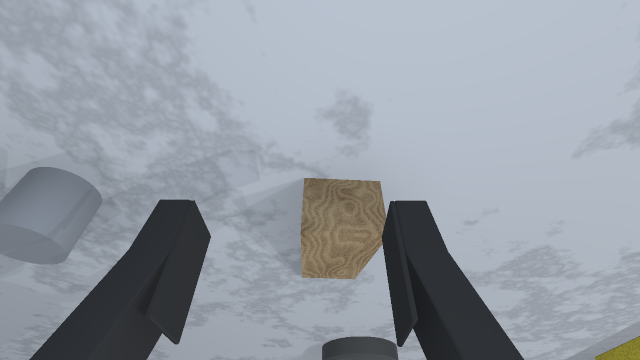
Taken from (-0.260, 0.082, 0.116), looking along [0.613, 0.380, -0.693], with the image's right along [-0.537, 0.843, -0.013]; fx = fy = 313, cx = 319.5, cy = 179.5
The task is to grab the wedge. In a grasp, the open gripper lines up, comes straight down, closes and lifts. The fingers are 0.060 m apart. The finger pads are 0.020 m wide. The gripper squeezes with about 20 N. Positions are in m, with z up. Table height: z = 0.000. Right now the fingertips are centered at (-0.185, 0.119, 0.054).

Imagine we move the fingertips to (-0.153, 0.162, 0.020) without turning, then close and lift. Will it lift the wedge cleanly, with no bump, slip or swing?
Yes

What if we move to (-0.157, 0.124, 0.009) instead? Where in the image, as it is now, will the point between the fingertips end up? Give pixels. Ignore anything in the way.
(281, 176)

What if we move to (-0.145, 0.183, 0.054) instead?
(369, 304)
